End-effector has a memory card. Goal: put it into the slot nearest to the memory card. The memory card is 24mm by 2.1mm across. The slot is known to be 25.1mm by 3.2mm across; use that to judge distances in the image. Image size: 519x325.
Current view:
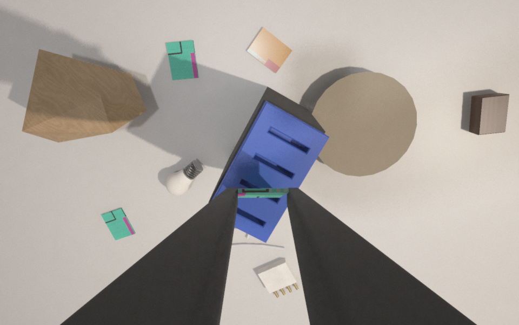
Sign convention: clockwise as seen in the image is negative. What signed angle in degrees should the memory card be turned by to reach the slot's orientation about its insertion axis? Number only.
-29
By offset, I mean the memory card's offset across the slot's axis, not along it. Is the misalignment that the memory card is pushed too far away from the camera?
Yes
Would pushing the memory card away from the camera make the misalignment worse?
Yes
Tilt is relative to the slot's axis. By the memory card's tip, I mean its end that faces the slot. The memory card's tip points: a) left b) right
a
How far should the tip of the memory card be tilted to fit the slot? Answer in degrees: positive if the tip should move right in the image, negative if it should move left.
+5°
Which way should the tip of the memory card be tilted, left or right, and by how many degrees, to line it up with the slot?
Right, 5 degrees
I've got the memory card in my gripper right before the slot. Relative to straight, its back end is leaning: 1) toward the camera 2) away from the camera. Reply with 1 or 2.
1
